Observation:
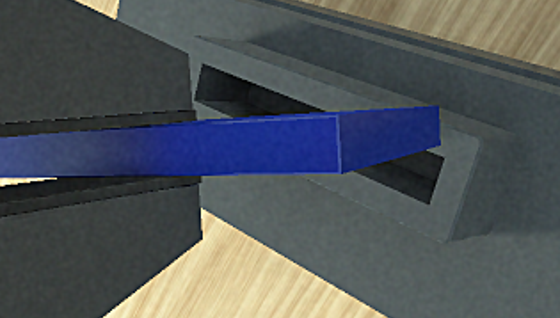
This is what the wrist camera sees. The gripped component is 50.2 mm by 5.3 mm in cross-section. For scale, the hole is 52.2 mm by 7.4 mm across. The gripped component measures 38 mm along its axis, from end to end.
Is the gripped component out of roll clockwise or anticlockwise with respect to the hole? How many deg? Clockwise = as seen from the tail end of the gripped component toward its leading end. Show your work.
Across its leading end, its midline runs from (269, 115) to (271, 150)
Matched to the hole, that would run from (275, 116) to (265, 149)
So it's rolled about 21° anticlockwise
Answer: Anticlockwise, 21°

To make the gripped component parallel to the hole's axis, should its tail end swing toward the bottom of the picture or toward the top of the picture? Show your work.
Leading end at (270, 133)
30 mm back along its center line: (158, 147)
If it were straight, that would be at (111, 134)
The difference has a component of 12.1 px toward the bottom of the picture
At about 8.34 px/mm, that's 12.1 / 8.34 = 1.5 mm
Its tail end leans asin(1.5 / 30) = 3° that way, so its leading end points toward the top of the picture
Answer: Up

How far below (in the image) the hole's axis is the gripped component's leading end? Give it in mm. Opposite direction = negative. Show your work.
Leading end at (270, 133), hole at (300, 124)
Gap along the axis ≈ 13.0 mm
Pushed straight in, it lands at (322, 132)
Its miss has a component of 8.1 px toward the bottom of the picture
Scale that way ≈ 6.04 px/mm
Offset = 8.1 / 6.04 = 1.3 mm
Answer: 1.3

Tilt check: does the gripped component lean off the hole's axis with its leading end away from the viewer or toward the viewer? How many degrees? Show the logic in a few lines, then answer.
If it were straight, the gripped component would be seen about 40° from end-on
It's seen about 26° from end-on
Its tail end leans 40 - 26 = 14° toward the viewer, so its leading end points away from the viewer
Answer: Away, 14°

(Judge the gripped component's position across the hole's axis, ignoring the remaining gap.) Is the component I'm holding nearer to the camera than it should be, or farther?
It's nearer than it should be.

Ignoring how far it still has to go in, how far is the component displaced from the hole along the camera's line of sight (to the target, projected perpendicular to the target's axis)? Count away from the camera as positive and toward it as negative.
-4.4 mm

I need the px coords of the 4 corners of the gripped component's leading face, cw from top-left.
(135, 123), (439, 105), (441, 145), (137, 155)

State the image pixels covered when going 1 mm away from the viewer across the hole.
4.7

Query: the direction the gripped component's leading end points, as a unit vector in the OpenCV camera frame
[0.52, -0.09, 0.85]

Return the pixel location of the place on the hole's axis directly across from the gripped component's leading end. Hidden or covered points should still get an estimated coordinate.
(248, 124)
